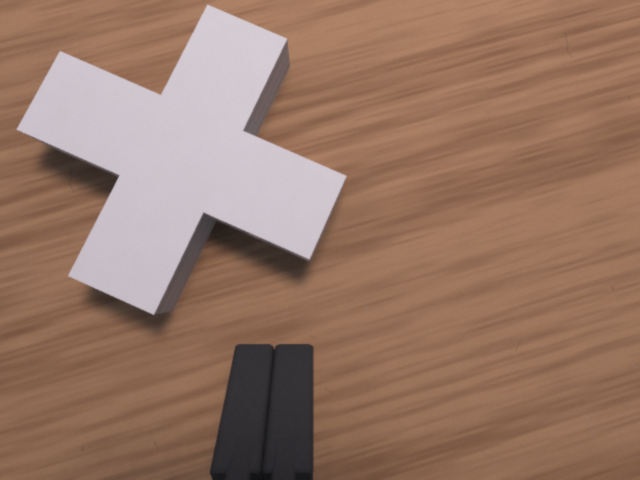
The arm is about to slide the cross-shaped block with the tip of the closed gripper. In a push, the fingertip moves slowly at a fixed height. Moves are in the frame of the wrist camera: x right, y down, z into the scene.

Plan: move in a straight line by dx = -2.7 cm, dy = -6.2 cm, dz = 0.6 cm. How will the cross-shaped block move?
It slides along with almost no turn.
